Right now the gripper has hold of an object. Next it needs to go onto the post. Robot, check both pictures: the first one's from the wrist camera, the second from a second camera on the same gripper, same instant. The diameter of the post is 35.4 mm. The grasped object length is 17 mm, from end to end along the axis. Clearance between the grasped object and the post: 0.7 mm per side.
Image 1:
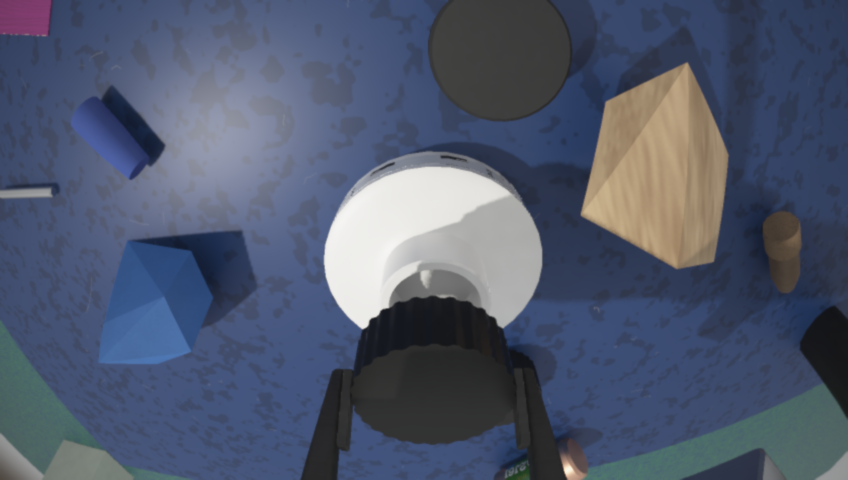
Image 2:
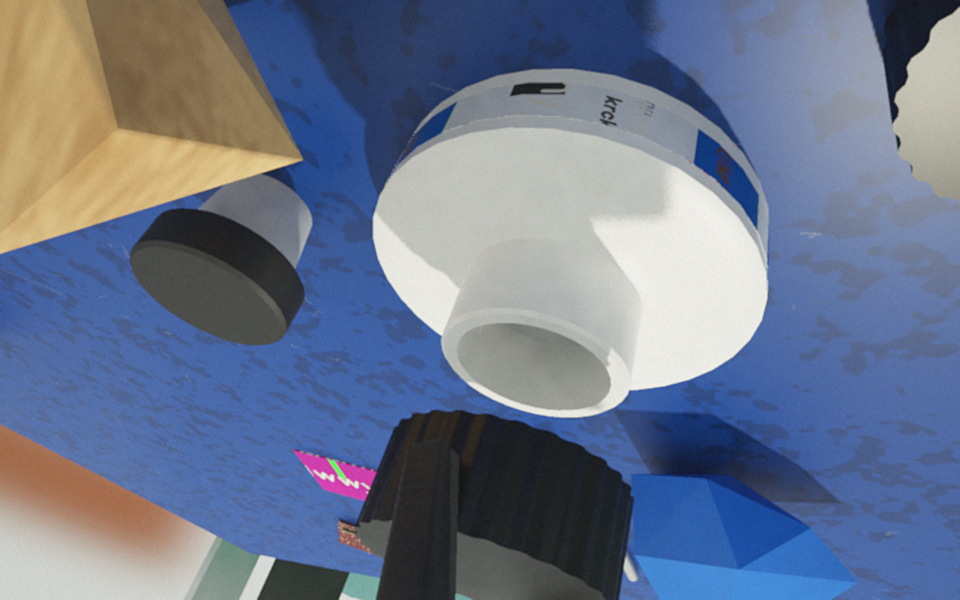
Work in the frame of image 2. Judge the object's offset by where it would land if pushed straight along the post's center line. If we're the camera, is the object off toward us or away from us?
away from us
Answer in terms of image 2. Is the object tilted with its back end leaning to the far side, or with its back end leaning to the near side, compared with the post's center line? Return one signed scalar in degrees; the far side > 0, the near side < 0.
0
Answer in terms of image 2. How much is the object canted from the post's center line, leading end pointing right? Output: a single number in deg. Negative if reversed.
0
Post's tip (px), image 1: (435, 308)
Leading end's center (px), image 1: (432, 354)
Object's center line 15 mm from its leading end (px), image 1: (433, 396)
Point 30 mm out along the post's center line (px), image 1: (437, 381)
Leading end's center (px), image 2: (508, 472)
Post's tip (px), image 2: (531, 370)
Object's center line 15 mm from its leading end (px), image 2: (483, 563)
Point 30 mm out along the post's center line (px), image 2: (486, 531)
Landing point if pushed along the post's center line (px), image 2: (535, 373)
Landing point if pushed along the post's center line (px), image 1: (431, 309)
